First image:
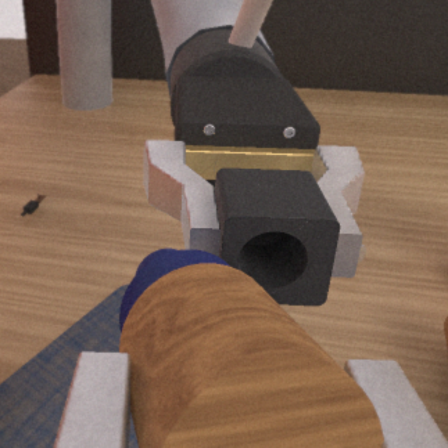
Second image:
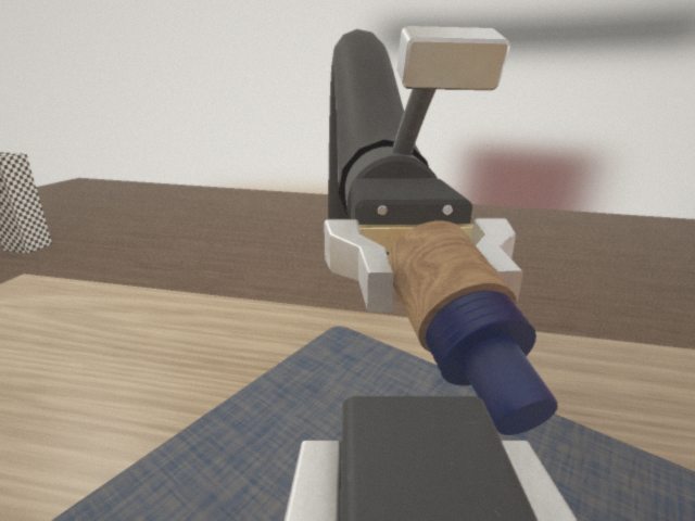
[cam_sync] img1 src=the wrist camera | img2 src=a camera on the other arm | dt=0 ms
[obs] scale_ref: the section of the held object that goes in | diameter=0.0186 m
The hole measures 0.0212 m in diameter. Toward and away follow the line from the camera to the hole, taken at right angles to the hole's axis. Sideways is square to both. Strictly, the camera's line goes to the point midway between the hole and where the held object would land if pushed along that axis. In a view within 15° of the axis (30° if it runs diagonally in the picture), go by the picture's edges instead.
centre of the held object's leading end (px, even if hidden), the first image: [165, 278]
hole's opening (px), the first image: [272, 260]
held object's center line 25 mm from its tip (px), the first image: [187, 319]
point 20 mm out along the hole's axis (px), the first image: [286, 308]
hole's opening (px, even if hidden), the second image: [415, 444]
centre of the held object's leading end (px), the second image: [527, 418]
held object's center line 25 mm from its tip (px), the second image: [483, 347]
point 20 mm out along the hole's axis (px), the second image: [404, 390]
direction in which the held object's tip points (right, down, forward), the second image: [0.23, 0.62, -0.75]
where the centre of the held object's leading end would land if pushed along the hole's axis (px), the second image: [544, 446]
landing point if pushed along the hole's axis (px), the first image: [165, 257]
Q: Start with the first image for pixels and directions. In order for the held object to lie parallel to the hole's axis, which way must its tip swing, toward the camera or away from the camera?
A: toward
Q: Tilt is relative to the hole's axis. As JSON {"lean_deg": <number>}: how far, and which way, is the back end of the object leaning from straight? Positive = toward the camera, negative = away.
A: {"lean_deg": 15.3}
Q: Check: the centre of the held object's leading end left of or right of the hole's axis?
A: left
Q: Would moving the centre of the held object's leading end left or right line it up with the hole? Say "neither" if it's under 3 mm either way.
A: right
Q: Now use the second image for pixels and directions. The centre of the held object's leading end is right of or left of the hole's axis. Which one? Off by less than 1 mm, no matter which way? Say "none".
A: right
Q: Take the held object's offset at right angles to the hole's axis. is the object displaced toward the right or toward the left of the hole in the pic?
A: toward the right
